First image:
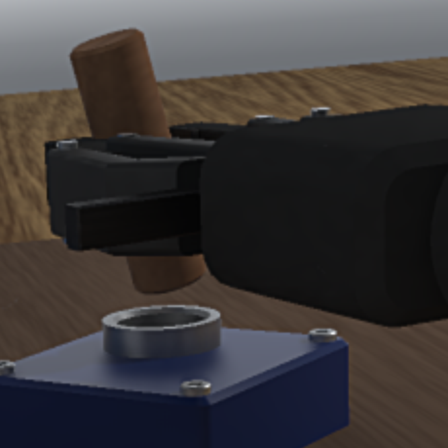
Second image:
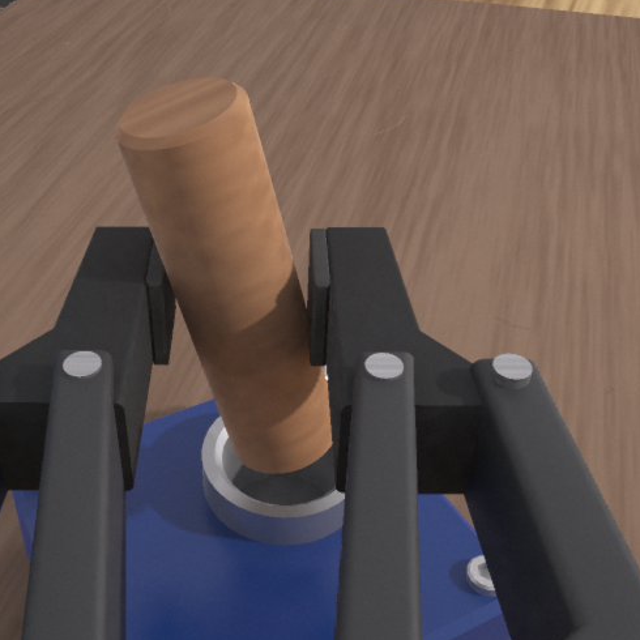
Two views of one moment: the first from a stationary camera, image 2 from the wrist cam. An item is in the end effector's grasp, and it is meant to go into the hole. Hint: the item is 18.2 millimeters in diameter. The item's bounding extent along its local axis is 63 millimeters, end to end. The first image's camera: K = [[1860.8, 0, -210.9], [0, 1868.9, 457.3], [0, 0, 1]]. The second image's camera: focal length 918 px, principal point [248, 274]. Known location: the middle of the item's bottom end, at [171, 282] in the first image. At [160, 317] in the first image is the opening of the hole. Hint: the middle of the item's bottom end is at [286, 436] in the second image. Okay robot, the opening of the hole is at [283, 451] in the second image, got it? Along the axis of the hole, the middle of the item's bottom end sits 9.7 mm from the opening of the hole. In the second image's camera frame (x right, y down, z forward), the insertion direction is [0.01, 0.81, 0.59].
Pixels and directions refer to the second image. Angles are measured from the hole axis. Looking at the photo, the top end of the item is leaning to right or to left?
left

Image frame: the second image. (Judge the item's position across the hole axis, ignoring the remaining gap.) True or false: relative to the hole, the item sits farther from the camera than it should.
False

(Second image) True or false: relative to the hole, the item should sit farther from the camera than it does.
True

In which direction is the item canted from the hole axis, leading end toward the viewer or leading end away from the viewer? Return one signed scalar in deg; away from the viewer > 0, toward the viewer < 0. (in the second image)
0.0
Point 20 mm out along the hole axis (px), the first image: [157, 238]
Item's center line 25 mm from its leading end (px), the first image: [145, 187]
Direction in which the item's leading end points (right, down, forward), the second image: [0.25, 0.79, 0.56]
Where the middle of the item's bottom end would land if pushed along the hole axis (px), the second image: [285, 475]
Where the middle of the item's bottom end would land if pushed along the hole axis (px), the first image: [172, 320]

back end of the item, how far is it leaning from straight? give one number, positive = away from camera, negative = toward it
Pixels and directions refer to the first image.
-6.5°
